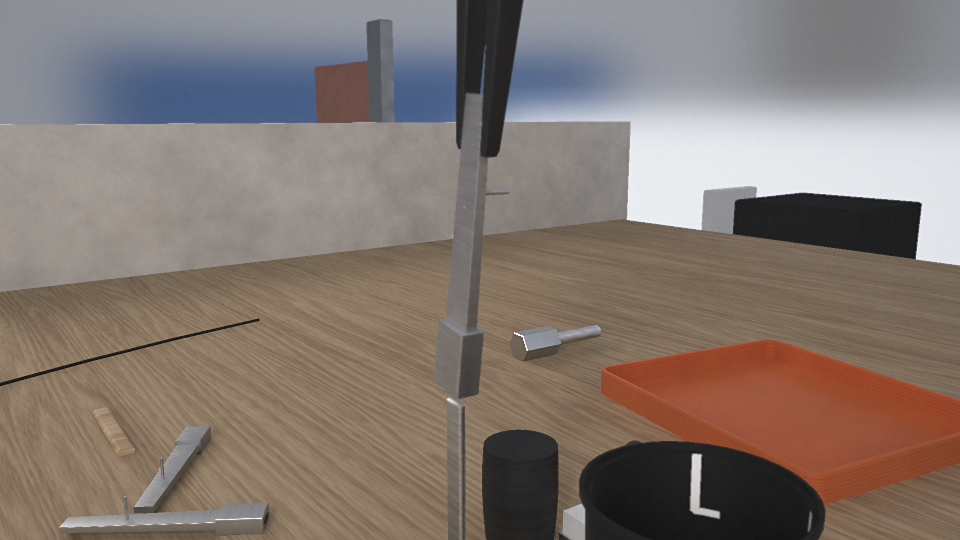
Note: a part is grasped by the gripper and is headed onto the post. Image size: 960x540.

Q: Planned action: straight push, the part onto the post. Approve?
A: No. Tilt the part's top 4° left and 6° away from the camera, pivoting on its bottom. Then guide it straight on.

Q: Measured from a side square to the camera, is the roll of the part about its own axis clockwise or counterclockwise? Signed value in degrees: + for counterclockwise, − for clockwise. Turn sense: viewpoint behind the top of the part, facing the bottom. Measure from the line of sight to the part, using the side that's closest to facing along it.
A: 34
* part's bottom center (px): (456, 388)
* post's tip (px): (455, 400)
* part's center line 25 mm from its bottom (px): (462, 300)
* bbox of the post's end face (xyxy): [448, 396, 462, 404]
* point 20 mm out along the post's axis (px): (455, 328)
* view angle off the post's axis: 69°
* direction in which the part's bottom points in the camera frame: [-0.08, 0.95, 0.30]
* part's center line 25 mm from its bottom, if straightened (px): (455, 296)
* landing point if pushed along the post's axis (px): (456, 400)
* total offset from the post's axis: 0.02 cm
